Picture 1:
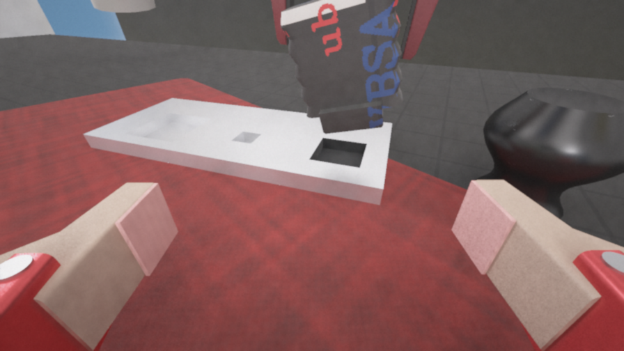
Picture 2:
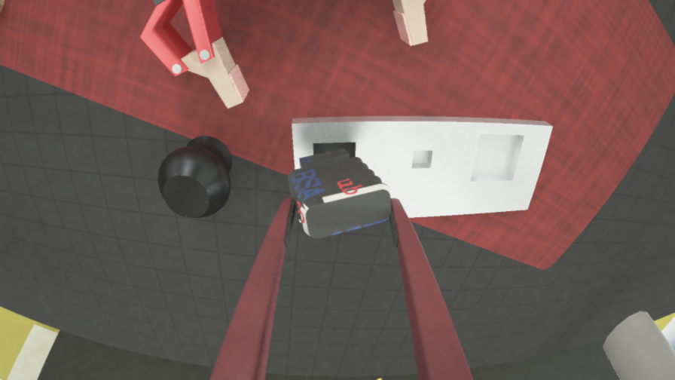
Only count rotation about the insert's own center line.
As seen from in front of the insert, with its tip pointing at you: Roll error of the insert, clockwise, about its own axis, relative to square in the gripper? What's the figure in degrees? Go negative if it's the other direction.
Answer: +6
